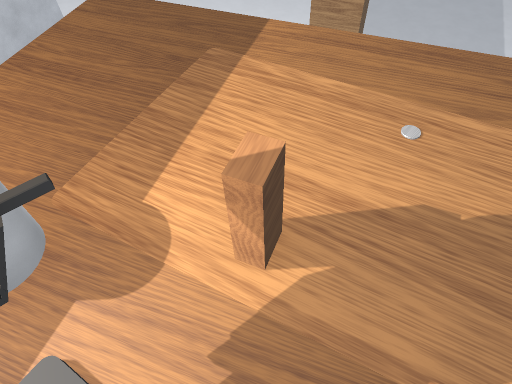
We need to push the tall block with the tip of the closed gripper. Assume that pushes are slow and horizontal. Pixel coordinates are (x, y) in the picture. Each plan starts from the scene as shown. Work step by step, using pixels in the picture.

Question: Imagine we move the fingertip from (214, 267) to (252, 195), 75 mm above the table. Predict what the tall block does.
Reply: Center of mass: (257, 207)
The push is 75 mm up, and the edge of the base is 19 mm past the center of mass.
Tipping takes table friction over about 0.3, and most tables have more.
Answer: It starts to tip over.

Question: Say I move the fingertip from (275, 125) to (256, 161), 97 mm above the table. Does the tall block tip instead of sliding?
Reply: Center of mass: (257, 207)
The push is 97 mm up, and the edge of the base is 19 mm past the center of mass.
Tipping takes table friction over about 0.2, and most tables have more.
Answer: Yes.
